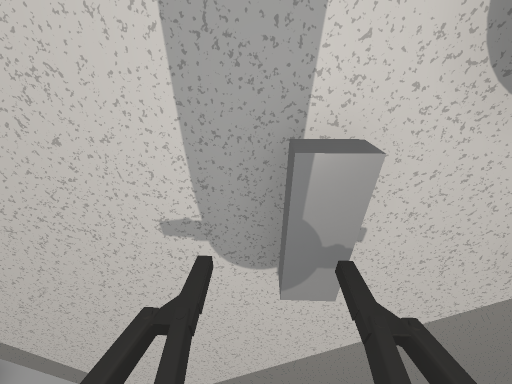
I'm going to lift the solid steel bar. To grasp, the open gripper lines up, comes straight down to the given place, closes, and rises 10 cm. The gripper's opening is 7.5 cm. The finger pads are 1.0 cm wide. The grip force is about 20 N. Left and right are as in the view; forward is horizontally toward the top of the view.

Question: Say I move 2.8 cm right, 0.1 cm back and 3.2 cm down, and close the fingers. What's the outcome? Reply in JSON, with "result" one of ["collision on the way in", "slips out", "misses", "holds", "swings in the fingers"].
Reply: {"result": "holds"}

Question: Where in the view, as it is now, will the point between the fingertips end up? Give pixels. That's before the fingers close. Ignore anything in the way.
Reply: (309, 230)

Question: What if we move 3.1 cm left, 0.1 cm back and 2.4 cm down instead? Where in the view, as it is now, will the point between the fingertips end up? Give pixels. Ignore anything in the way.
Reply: (229, 235)
